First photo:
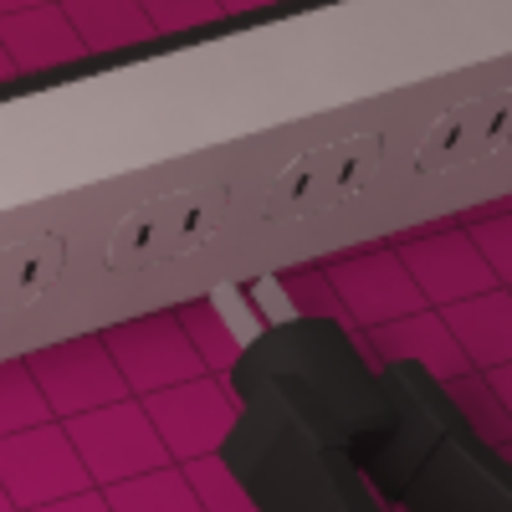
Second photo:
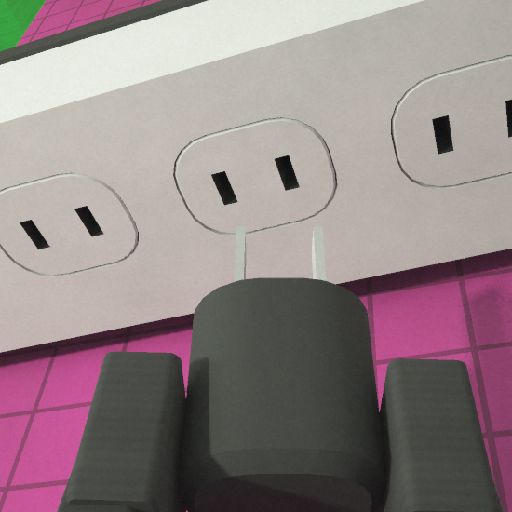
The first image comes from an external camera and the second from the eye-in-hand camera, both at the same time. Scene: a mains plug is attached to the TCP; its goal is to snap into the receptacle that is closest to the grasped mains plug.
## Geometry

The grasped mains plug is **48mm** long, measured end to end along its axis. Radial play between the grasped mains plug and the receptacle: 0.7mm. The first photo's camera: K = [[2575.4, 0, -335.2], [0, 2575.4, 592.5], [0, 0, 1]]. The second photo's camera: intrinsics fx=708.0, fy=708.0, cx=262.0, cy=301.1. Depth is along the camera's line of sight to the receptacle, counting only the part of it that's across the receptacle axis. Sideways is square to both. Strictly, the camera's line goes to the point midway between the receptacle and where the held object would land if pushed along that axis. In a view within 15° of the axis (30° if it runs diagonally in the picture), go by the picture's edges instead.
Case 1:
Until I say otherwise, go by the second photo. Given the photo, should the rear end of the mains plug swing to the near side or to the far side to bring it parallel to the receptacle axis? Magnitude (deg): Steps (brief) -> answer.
If it were straight, the mains plug would be seen about 40° from end-on
It's seen about 44° from end-on
Its rear end leans 44 - 40 = 4° to the far side, so its tip points to the near side
=> near side, 4°
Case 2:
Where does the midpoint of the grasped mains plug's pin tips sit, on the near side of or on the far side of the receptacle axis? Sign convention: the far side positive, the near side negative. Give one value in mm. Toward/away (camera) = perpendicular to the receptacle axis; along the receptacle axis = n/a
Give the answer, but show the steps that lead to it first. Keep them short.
The second photo: tip at (279, 238), receptacle at (255, 181)
The first photo: tip at (239, 283), receptacle at (167, 228)
Let g be the gap along the axis, d the offset away from the second photo's camera, and s the offset to the right in the second photo
s ≈ 4.6 mm
In the second photo it looks 9.3 mm out along the axis: 0.58 g + 0.81 d - 0.02 s = 9.3
In the first photo it looks 19.3 mm out along the axis: 0.87 g + 0.3 d + 0.39 s = 19.3
Solving: g = 21.4 mm, d = -3.7 mm
=> -3.7
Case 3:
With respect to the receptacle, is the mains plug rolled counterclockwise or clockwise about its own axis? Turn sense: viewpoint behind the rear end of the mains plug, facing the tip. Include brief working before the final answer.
Across its tip, its midline runs from (237, 238) to (321, 238)
Matched to the receptacle, that would run from (239, 247) to (320, 229)
So it's rolled about 17° clockwise
=> clockwise
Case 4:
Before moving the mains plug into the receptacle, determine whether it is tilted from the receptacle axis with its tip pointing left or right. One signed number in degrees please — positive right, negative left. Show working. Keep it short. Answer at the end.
Tip at (279, 238)
30 mm back along its center line: (281, 387)
If it were straight, that would be at (276, 378)
The difference has a component of 4.9 px right
At about 7.14 px/mm, that's 4.9 / 7.14 = 0.7 mm
Its rear end leans asin(0.7 / 30) = 1° that way, so its tip points left
=> -1
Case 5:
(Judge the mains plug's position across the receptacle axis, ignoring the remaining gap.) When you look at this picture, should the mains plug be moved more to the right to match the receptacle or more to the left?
left
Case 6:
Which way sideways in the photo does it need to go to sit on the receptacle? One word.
left
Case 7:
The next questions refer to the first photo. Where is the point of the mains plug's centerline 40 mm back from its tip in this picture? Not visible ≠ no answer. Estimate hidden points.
(330, 425)
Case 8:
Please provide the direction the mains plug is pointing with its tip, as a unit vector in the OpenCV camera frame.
[-0.40, -0.82, 0.41]
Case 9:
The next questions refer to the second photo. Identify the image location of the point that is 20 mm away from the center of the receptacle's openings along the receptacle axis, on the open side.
(251, 248)
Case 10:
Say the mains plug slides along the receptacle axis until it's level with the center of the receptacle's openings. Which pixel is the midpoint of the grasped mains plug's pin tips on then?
(280, 165)
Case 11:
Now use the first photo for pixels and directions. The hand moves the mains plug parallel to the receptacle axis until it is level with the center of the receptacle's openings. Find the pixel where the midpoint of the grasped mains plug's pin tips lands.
(190, 215)
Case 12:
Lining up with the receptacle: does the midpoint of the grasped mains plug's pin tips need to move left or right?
left
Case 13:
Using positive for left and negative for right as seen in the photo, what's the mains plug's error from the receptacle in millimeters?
-5.7 mm
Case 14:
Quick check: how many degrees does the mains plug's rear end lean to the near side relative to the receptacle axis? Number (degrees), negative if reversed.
-4
